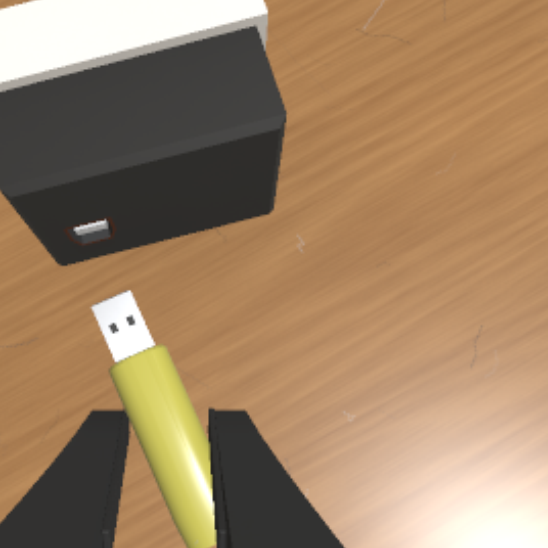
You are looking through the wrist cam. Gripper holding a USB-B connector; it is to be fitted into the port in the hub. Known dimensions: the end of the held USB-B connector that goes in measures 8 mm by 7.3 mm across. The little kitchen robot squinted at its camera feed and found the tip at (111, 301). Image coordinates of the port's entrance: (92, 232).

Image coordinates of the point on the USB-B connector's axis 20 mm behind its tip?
(153, 394)
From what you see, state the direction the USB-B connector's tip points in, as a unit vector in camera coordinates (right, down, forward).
[-0.41, -0.90, 0.13]
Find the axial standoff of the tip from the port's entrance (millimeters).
14.8
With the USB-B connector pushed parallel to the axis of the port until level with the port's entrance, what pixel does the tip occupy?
(97, 234)
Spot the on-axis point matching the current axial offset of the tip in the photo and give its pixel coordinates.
(106, 300)
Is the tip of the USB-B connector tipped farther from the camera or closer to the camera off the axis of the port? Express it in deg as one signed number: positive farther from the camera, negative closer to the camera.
-8
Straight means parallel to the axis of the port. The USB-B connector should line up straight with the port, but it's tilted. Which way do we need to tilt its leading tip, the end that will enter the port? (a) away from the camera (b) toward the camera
a
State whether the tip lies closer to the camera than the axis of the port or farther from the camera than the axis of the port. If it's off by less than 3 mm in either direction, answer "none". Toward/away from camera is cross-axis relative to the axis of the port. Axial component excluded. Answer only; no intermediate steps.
none
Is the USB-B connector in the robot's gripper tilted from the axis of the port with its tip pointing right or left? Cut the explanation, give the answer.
left
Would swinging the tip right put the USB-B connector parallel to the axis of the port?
yes
